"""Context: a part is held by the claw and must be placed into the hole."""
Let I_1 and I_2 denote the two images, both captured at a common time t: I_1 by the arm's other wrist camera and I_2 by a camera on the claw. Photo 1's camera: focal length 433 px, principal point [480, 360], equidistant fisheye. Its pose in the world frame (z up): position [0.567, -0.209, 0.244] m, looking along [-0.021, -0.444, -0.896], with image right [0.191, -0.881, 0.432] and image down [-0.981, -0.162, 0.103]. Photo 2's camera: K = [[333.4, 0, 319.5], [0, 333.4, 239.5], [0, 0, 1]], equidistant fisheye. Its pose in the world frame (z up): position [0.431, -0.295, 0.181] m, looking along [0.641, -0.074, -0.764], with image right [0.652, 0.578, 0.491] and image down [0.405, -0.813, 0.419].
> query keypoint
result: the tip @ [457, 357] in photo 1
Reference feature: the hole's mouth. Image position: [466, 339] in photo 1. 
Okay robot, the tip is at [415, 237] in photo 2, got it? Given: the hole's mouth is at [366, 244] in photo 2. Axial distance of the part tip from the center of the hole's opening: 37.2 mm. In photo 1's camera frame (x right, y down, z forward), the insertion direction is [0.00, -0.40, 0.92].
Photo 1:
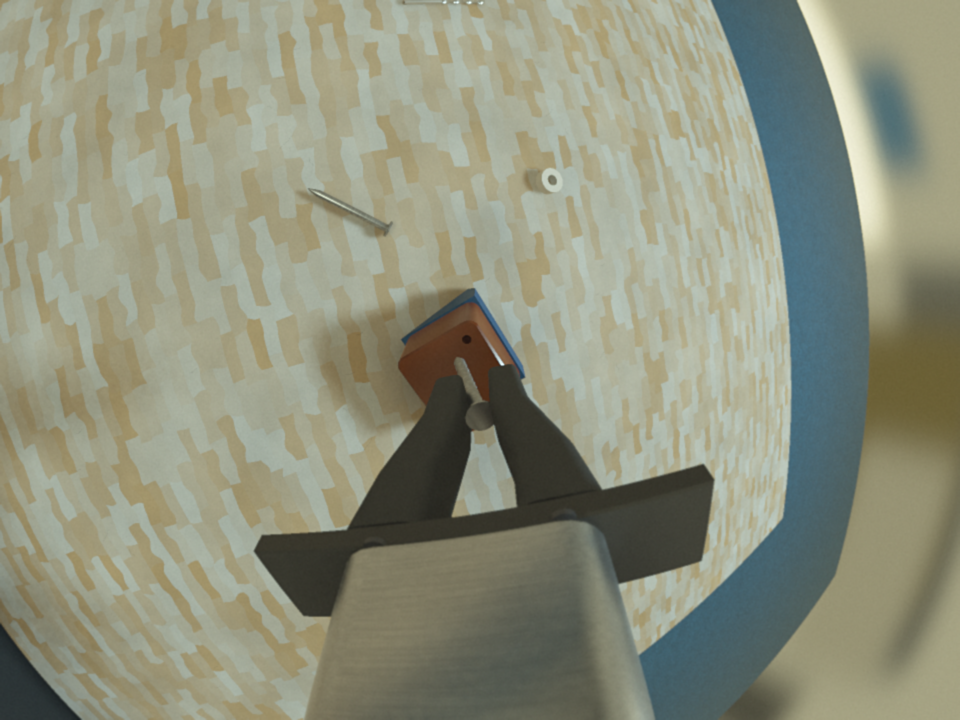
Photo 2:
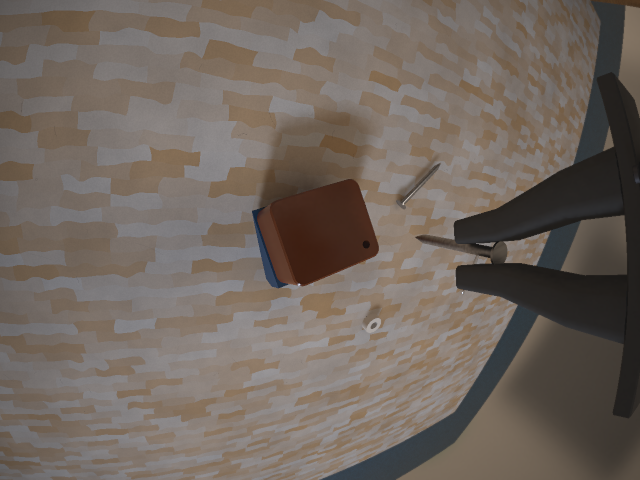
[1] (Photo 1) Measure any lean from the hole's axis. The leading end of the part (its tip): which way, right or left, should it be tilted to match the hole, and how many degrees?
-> Right, 11°
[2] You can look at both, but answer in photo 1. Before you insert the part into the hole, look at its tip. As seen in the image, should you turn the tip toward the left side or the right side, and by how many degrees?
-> The right side, 11 degrees
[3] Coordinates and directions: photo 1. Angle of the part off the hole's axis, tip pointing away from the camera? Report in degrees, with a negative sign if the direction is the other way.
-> 4
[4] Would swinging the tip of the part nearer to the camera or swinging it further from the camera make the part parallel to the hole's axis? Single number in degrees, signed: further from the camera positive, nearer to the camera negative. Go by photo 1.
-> -4
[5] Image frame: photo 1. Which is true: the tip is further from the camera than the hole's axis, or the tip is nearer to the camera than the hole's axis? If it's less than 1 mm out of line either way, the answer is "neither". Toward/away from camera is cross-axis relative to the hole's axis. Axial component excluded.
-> Nearer
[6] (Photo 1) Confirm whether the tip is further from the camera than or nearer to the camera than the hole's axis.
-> Nearer
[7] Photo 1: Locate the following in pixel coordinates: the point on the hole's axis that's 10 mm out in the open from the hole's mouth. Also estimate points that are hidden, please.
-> [466, 347]
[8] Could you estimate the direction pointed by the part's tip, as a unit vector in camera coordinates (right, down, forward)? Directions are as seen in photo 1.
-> [-0.19, -0.35, 0.92]
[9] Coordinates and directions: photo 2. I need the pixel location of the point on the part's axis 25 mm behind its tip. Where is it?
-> [451, 244]
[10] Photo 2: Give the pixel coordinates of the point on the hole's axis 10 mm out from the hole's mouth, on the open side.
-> [375, 243]
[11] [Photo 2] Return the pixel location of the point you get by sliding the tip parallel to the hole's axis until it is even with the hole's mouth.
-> [375, 241]
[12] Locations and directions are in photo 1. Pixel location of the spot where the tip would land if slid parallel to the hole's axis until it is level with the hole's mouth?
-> [460, 327]
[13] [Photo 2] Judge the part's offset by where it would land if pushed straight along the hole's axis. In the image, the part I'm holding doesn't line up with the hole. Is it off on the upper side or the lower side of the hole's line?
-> upper
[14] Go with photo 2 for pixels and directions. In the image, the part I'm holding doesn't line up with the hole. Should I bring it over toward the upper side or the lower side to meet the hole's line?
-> lower
